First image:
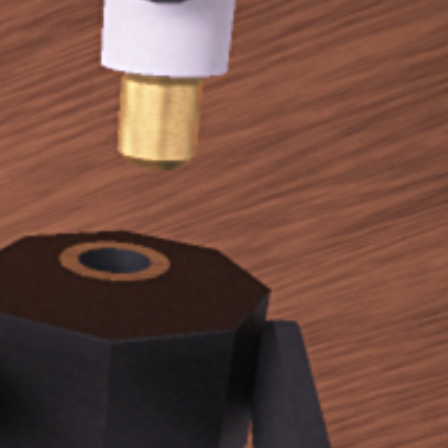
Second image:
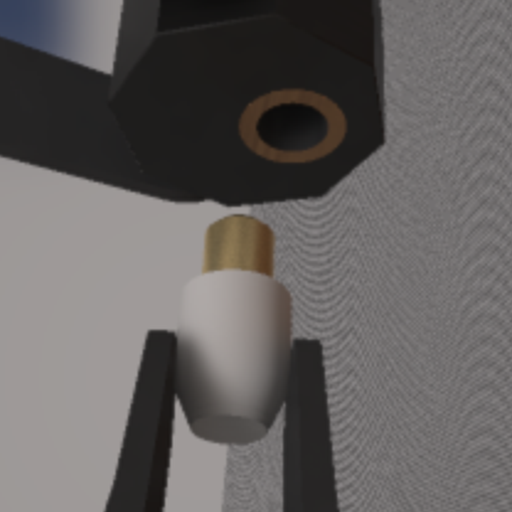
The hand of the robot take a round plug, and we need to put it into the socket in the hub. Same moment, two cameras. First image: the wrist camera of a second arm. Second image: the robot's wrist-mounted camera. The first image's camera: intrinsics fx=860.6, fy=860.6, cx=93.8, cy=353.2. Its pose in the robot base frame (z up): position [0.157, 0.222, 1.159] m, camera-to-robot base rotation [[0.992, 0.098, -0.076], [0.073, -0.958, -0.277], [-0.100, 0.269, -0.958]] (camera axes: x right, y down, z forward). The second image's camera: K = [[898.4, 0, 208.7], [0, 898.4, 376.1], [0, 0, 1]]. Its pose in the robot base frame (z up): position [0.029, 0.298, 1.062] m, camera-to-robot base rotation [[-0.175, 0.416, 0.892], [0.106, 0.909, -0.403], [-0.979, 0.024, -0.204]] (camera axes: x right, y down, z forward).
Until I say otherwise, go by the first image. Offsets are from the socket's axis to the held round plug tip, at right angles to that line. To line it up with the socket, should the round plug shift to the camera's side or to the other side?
the other side
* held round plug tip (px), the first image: (155, 162)
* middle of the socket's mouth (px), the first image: (114, 260)
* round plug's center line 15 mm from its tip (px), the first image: (164, 59)
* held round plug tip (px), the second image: (240, 228)
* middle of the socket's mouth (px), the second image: (292, 128)
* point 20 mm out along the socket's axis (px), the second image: (289, 222)
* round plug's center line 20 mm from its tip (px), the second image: (234, 332)
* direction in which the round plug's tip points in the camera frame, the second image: [0.06, -0.90, 0.43]
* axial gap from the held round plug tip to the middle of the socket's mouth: 0.019 m
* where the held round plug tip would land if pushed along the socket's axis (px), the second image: (245, 142)
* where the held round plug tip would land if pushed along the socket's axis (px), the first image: (145, 278)
